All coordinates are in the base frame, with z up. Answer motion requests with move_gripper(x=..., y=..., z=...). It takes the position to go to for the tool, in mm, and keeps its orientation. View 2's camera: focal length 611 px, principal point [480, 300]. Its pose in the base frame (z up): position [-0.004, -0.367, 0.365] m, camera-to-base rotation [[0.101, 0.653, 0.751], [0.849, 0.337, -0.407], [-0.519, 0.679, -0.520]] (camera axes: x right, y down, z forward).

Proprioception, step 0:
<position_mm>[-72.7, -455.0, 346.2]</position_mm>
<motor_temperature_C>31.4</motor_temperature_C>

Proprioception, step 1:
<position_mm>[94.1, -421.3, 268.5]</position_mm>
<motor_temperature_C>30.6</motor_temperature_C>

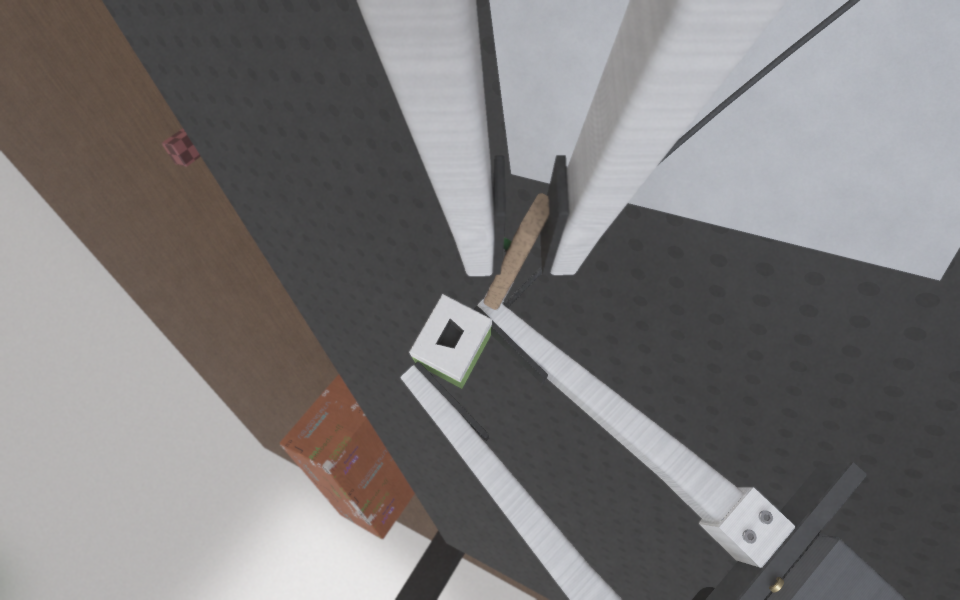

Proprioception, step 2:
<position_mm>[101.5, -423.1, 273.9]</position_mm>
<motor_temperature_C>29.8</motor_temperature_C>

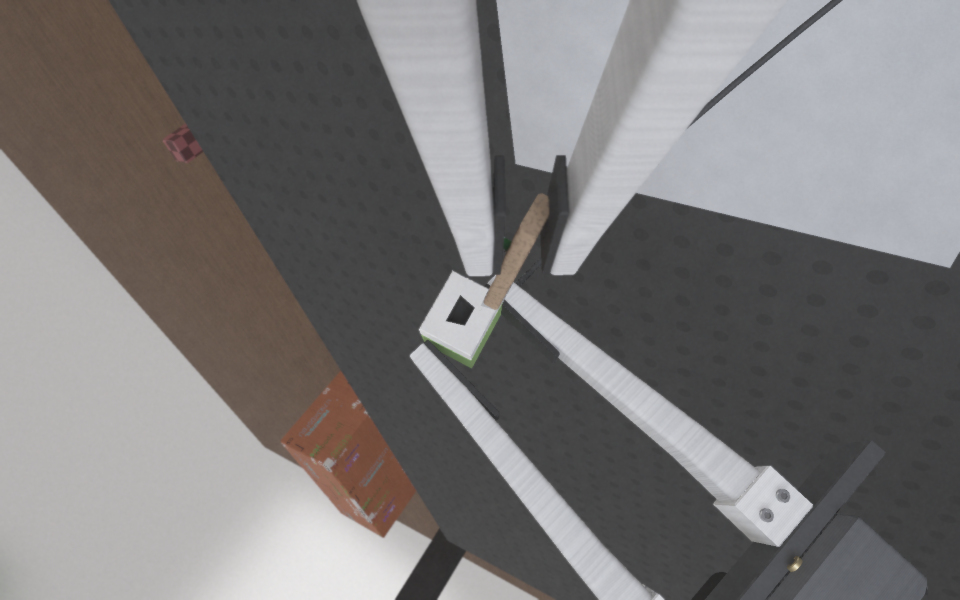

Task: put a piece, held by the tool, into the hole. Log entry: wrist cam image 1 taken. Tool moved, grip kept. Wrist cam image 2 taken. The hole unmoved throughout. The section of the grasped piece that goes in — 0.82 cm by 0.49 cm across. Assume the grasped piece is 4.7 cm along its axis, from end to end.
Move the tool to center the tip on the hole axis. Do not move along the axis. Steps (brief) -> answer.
Now at [101.5, -423.1, 273.9]
Move by [-2.6, -10.5, 2.3]
x: 101.5 - 2.6 = 98.9
y: -423.1 - 10.5 = -433.6
z: 273.9 + 2.3 = 276.2
Answer: move_gripper(x=98.9, y=-433.6, z=276.2)
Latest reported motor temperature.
29.8 C
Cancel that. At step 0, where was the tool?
[-72.7, -455.0, 346.2]
